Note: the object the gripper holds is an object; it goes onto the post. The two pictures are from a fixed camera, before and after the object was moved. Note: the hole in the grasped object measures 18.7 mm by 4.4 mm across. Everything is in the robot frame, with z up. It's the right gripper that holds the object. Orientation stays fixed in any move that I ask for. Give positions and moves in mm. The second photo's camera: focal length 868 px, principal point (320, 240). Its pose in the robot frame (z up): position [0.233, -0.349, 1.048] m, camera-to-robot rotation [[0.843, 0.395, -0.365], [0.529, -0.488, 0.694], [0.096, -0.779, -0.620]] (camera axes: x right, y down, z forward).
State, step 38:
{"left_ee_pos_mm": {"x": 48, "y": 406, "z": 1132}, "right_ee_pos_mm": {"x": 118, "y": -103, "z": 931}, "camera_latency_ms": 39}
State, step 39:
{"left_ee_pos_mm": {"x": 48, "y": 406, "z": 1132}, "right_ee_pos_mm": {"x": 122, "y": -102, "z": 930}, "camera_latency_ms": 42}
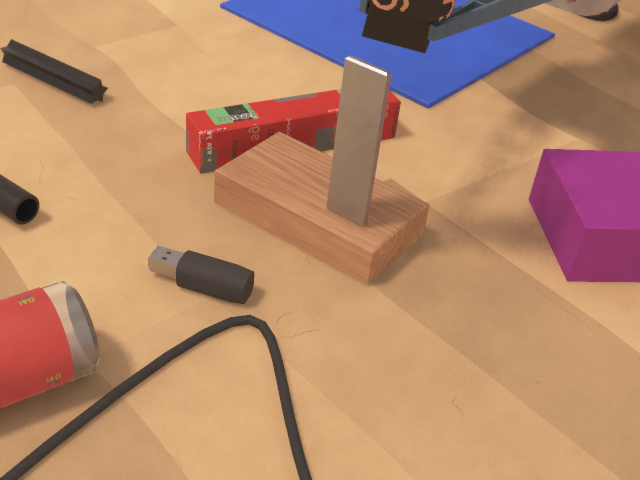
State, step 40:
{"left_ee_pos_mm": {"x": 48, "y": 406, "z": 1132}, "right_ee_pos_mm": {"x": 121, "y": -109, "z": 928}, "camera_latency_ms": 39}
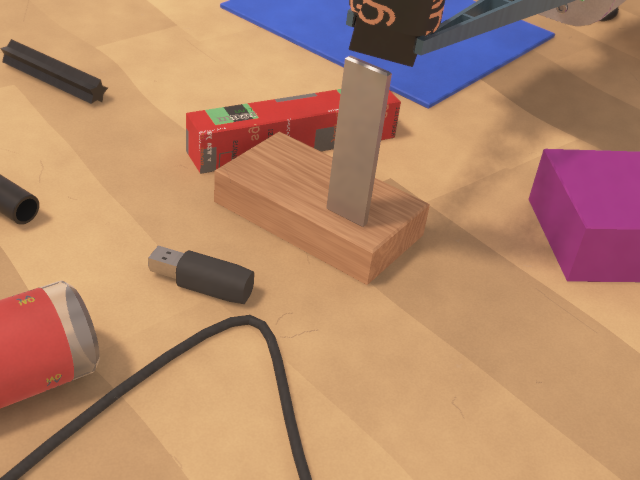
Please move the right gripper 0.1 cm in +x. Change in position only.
{"x": 1, "y": 0, "z": 0}

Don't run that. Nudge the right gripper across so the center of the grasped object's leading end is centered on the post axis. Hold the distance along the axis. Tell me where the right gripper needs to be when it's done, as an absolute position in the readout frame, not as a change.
{"x": 118, "y": -112, "z": 928}

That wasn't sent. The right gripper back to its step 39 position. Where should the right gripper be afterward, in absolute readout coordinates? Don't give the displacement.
{"x": 122, "y": -102, "z": 930}
